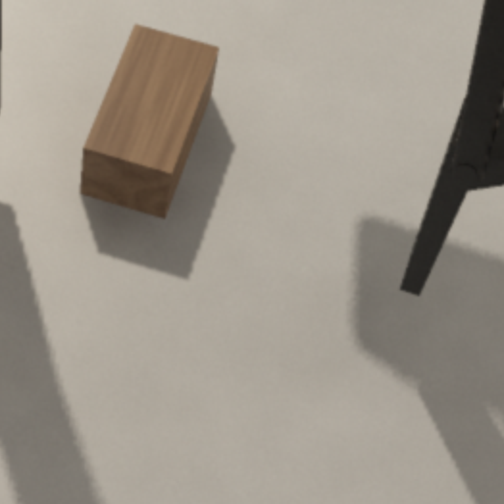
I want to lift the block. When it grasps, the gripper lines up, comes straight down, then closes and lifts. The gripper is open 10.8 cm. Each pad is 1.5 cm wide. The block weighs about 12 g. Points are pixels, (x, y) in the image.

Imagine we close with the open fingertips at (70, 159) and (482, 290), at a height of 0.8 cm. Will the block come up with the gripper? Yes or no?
No
